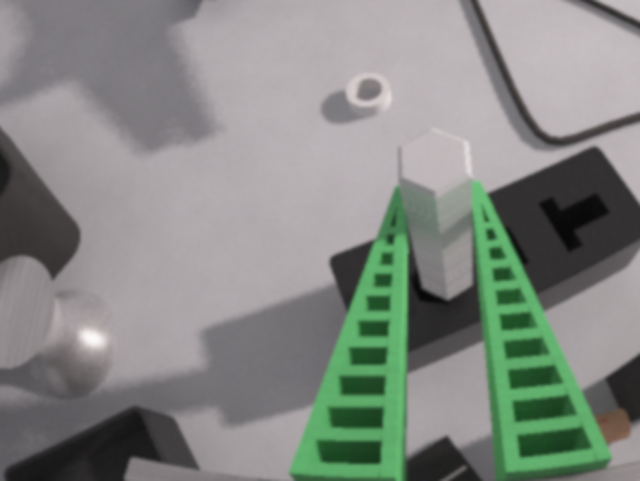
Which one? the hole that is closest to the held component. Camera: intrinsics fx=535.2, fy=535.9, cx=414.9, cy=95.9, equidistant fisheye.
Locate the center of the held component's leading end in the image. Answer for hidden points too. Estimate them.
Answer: (446, 274)
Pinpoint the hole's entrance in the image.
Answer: (436, 280)
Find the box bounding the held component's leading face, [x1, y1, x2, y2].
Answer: [425, 254, 468, 296]
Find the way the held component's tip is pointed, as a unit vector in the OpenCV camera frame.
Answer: [0.09, 0.64, 0.76]
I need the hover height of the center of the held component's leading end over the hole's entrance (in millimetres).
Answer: 11 mm
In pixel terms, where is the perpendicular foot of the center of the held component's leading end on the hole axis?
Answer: (435, 270)
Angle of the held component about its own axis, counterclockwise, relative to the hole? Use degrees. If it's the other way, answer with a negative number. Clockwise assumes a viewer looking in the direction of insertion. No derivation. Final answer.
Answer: -22
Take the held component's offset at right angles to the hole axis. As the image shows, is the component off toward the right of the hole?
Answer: Yes
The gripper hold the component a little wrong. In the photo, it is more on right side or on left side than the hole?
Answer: Right side
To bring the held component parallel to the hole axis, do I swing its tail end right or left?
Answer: Right
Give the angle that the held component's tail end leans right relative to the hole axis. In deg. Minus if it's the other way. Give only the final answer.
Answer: -2
